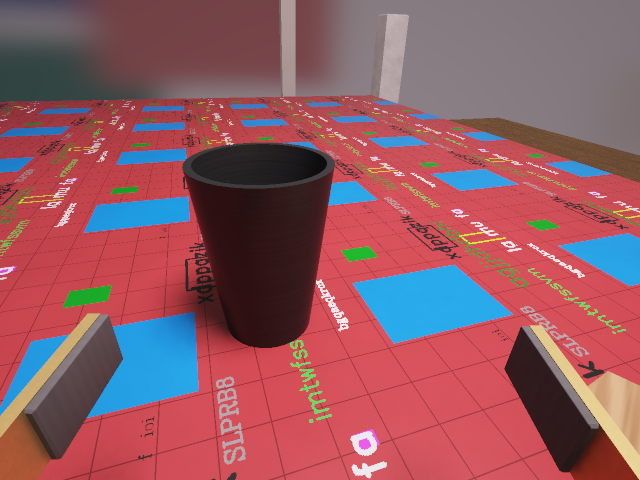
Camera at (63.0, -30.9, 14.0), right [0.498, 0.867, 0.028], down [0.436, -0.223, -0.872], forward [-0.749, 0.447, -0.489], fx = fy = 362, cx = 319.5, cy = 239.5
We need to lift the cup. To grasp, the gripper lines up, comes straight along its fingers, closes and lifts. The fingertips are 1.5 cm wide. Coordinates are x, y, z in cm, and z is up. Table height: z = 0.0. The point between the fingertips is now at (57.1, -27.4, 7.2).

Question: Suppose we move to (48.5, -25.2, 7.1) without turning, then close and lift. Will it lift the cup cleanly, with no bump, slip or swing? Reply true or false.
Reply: true

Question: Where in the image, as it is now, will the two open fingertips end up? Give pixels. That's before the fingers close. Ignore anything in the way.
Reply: (156, 204) and (375, 210)

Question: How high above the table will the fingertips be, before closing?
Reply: 7.1 cm
